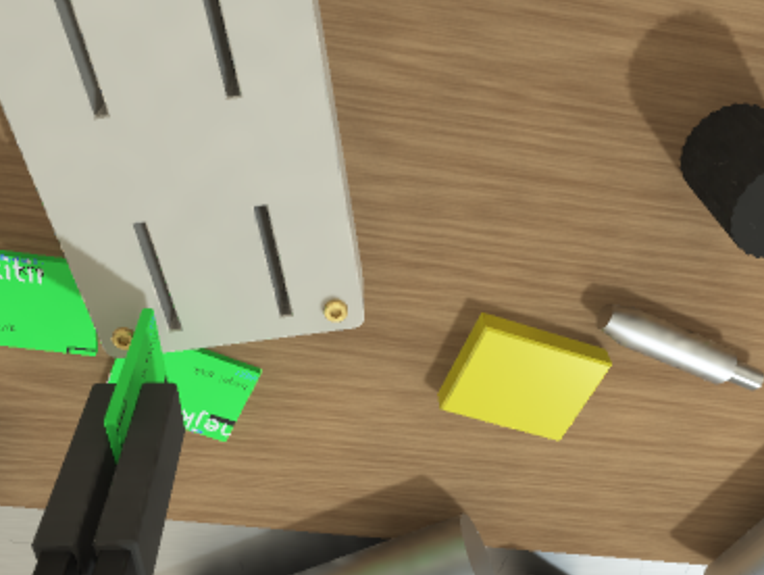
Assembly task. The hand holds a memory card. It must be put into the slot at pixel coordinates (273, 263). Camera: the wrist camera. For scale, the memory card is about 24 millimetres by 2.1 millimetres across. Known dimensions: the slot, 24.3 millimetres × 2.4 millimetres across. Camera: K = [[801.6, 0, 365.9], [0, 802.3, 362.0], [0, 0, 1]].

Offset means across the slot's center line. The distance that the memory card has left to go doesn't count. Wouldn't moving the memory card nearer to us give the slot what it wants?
Yes
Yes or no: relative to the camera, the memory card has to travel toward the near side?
Yes
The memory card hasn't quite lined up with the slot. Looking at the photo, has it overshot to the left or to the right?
It has overshot to the left.
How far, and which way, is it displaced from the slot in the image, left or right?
18.1 mm left
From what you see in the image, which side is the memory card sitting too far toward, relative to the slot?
The left
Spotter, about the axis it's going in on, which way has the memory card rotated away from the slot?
Clockwise
